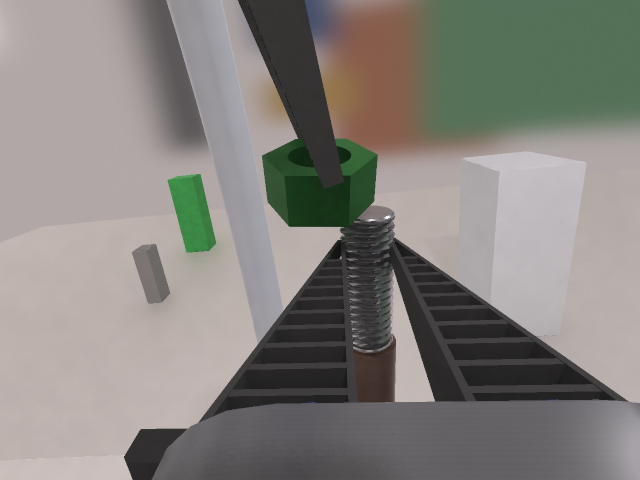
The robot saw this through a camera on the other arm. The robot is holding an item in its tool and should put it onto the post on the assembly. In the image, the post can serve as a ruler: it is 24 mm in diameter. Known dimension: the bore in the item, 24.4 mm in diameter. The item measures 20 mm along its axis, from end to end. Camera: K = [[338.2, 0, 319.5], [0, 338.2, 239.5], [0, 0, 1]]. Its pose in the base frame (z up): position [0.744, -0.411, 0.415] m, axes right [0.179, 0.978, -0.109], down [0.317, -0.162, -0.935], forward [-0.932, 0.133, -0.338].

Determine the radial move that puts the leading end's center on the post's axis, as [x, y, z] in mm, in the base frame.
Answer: [2.0, 19.3, -1.0]
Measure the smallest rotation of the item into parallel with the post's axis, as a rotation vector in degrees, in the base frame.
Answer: [-1, -14, 1]
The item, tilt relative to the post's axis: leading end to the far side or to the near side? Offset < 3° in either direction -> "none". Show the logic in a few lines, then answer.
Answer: Leading end at (320, 202)
10 mm back along its center line: (320, 180)
If it were straight, that would be at (319, 178)
The difference has a component of 1.2 px to the near side
At about 0.47 px/mm, that's 1.2 / 0.47 = 2.6 mm
Its back end leans asin(2.6 / 10) = 15° that way, so its leading end points to the far side
Answer: Far side
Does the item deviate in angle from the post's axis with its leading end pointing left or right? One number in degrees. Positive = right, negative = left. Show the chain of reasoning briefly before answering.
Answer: Leading end at (320, 202)
10 mm back along its center line: (320, 180)
If it were straight, that would be at (319, 178)
The difference has a component of 1.2 px right
At about 2.48 px/mm, that's 1.2 / 2.48 = 0.5 mm
Its back end leans asin(0.5 / 10) = 3° that way, so its leading end points left
Answer: -3
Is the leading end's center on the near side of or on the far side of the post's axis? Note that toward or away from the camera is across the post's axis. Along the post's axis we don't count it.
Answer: Near side
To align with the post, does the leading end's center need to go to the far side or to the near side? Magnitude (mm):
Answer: 2.6 mm to the far side
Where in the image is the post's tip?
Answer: (366, 211)
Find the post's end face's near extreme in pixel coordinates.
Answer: (368, 219)
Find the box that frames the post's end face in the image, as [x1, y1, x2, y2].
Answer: [341, 205, 392, 219]
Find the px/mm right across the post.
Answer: 2.4
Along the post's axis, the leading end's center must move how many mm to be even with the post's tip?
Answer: 5.6 mm
